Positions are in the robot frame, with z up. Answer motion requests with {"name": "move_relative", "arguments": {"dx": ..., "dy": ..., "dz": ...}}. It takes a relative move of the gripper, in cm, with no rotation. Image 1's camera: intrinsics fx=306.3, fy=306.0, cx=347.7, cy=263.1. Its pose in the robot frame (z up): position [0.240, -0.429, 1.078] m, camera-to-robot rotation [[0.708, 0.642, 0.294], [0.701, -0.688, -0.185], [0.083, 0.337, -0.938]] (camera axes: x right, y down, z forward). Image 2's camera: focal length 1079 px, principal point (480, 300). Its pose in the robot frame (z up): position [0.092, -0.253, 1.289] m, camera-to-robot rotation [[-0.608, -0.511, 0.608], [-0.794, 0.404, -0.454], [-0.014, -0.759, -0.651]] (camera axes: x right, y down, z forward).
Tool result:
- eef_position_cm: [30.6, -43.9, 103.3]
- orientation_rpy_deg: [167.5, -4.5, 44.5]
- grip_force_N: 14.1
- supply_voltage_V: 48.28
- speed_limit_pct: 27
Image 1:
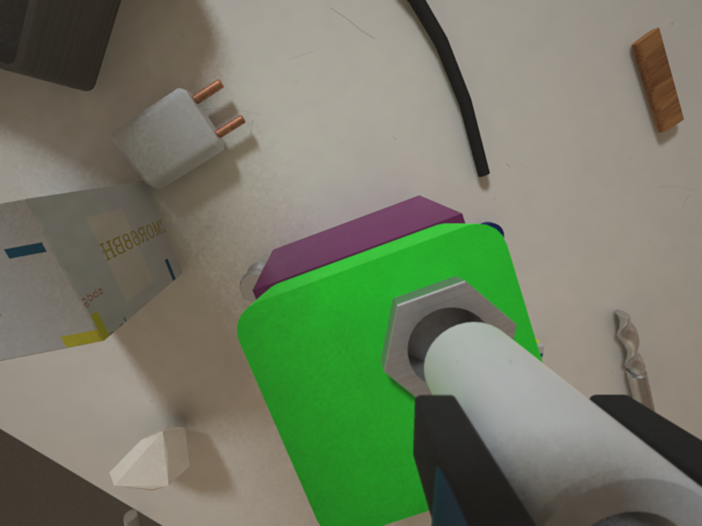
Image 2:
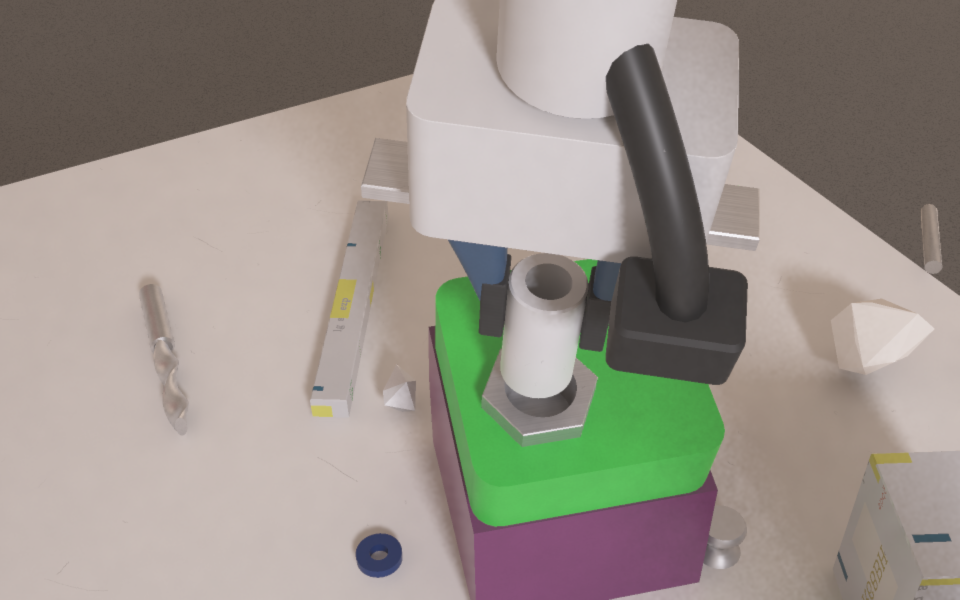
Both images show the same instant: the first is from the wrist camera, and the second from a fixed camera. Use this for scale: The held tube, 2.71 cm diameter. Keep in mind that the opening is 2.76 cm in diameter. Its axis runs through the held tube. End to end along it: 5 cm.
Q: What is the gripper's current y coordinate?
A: -43.9

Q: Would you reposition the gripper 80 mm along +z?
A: {"name": "move_relative", "arguments": {"dx": 0.0, "dy": 0.0, "dz": 8.0}}
